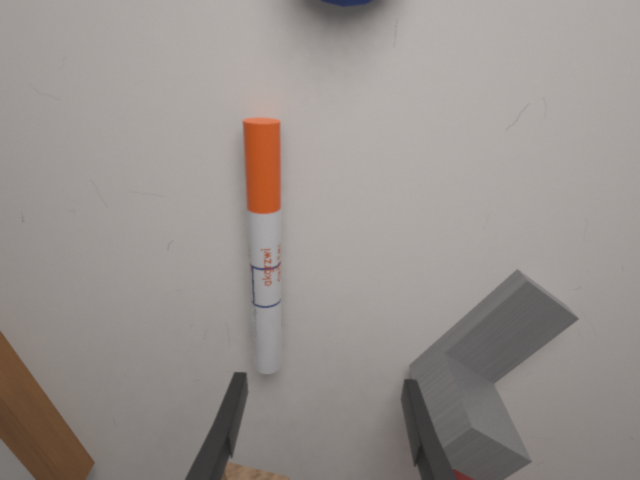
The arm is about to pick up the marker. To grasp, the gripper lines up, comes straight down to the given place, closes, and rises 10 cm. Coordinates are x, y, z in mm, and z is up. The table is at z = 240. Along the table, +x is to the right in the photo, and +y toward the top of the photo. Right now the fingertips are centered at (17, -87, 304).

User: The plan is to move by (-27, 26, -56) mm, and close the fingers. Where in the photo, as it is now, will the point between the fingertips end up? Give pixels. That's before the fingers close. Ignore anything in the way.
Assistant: (273, 260)

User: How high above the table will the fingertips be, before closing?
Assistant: 8 mm

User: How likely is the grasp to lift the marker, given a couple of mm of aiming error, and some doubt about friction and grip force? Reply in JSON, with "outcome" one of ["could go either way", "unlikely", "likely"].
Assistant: {"outcome": "likely"}

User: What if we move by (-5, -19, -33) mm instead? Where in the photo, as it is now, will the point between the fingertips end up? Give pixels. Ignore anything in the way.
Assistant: (316, 361)

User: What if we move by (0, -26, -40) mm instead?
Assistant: (325, 361)

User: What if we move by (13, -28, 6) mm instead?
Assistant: (354, 445)

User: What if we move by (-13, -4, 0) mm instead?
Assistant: (294, 392)
